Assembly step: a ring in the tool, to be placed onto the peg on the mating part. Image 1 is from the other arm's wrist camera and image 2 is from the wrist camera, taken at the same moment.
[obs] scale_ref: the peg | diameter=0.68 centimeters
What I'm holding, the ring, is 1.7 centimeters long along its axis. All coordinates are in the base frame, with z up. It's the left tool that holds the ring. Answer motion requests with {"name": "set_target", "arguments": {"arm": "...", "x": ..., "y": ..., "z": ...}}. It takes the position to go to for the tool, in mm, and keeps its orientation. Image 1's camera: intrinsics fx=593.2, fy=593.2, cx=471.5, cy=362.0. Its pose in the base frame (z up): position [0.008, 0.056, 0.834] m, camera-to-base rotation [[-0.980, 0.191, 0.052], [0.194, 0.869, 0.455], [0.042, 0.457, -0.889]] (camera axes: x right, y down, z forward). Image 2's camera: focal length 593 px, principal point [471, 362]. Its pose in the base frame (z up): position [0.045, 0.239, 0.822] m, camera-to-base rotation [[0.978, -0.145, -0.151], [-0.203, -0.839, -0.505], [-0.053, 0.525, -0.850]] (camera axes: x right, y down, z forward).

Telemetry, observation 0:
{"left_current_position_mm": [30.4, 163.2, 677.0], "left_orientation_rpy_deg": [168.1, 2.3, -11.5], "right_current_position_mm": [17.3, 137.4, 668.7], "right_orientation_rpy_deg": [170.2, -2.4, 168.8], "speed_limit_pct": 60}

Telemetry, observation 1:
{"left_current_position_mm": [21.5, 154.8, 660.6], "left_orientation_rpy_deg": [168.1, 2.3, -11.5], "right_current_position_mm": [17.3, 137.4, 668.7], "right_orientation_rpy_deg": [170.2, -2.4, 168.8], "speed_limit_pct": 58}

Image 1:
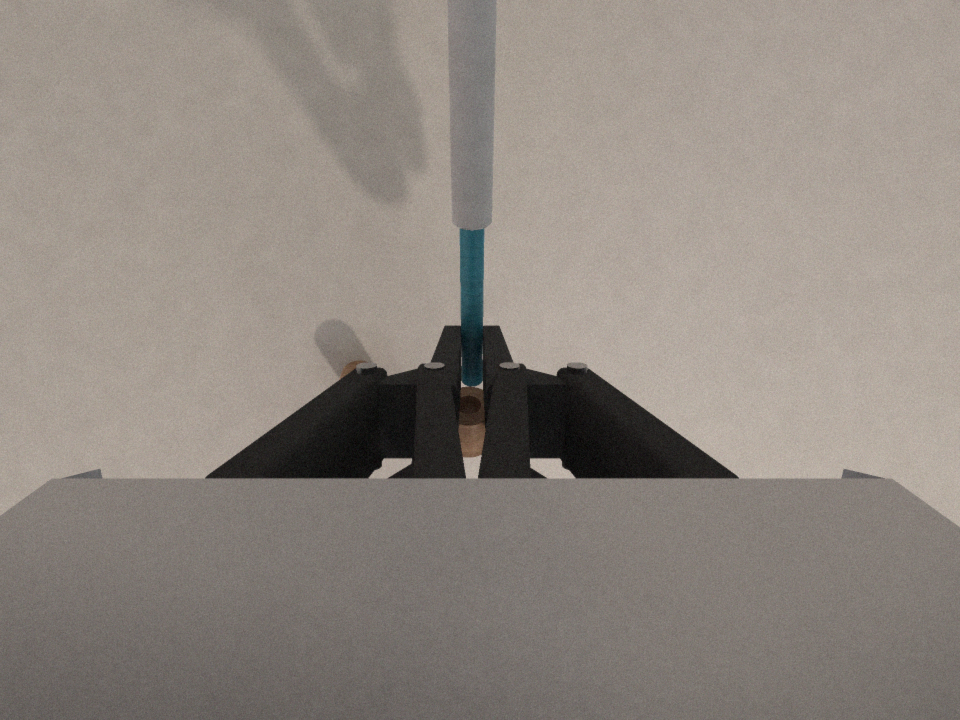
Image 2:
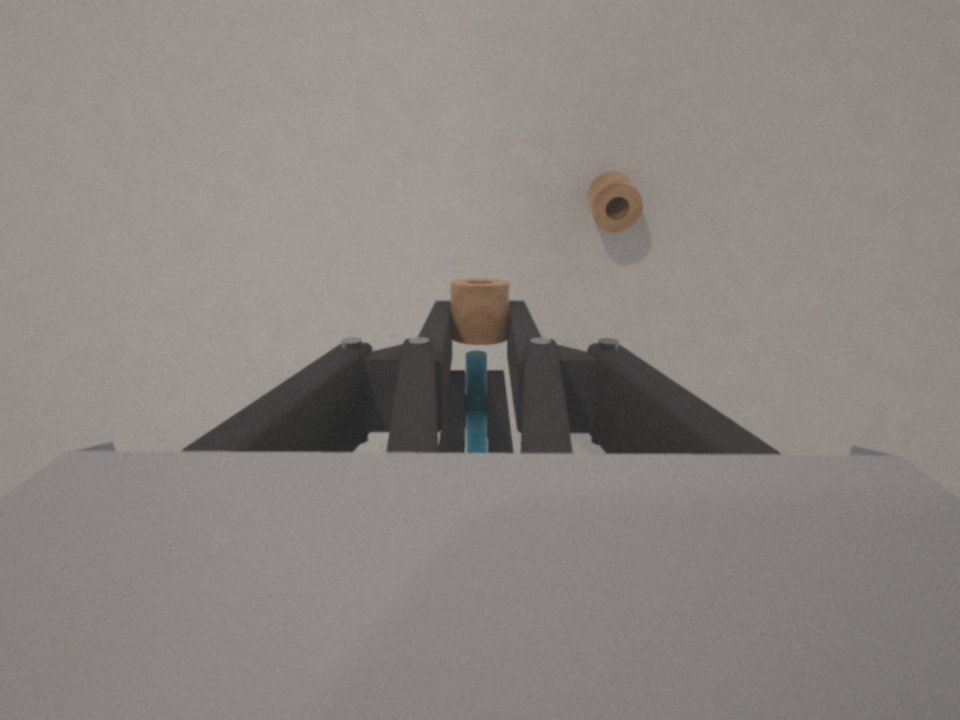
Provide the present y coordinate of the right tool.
137.4
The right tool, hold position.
{"name": "set_target", "arguments": {"arm": "right", "x": 17.3, "y": 137.4, "z": 668.7}}
